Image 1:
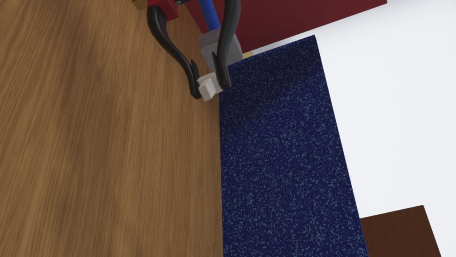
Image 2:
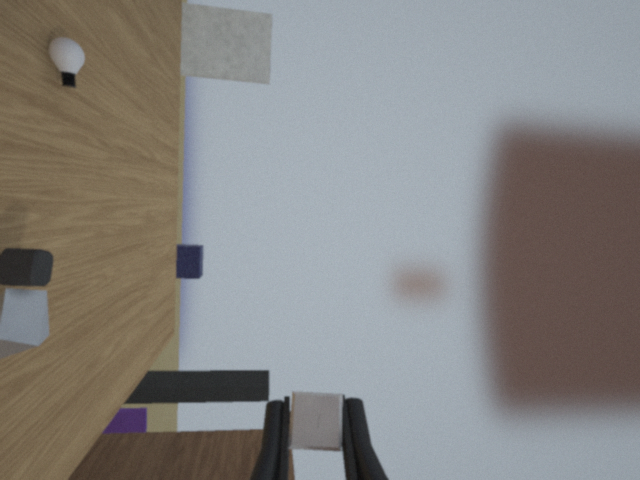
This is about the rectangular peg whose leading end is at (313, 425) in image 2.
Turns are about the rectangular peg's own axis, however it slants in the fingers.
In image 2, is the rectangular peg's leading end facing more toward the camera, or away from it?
Away

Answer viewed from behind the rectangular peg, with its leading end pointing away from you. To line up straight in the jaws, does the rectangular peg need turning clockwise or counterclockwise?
Counterclockwise

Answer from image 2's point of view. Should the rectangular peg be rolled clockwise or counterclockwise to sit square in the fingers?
Counterclockwise
